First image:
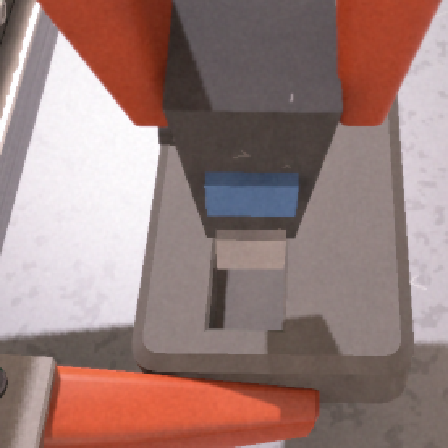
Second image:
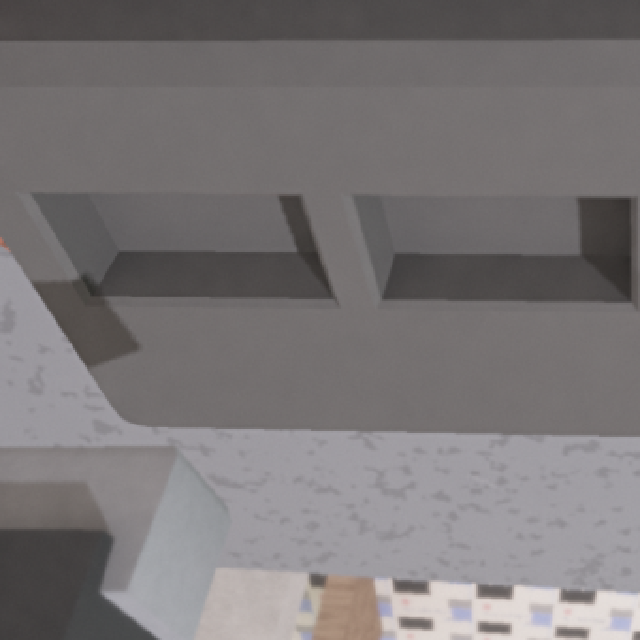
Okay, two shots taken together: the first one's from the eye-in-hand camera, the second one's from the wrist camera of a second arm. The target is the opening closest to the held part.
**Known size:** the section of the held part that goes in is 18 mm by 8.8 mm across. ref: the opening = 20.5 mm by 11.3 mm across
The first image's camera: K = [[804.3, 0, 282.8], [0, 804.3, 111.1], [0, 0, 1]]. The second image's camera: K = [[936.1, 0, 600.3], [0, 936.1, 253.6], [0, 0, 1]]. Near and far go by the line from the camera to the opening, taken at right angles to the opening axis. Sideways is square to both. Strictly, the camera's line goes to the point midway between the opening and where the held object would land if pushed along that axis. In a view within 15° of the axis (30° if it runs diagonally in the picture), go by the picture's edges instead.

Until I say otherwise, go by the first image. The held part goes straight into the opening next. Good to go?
Not yet. Tilt the held part's tail end 5.0 degrees left, pivoting on its leading end. Turn it 2.4 degrees clockwise, as seen from its tail end. Shift the held part 2 mm left and 1 mm away from the camera. Then slide it straight in.
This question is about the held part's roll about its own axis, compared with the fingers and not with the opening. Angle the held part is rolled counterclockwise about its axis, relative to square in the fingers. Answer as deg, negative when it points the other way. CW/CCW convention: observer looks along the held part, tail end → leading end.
2.4
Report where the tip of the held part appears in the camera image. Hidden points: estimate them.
(251, 212)
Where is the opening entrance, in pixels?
(248, 266)
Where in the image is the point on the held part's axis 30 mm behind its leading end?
(253, 77)
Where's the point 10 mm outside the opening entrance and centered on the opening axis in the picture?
(243, 236)
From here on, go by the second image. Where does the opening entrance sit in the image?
(186, 253)
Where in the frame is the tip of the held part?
(77, 478)
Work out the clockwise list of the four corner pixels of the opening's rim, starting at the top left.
(26, 198), (296, 199), (332, 304), (89, 301)
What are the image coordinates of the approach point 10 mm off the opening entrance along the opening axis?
(135, 352)
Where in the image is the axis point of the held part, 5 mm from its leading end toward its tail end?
(44, 552)
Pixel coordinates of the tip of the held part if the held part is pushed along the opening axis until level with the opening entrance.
(183, 271)
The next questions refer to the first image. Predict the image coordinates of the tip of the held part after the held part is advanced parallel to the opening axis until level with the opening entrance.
(261, 271)
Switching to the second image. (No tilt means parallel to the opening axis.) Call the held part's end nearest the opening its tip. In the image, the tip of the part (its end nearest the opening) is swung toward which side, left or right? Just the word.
left
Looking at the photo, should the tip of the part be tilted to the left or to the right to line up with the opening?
To the right.
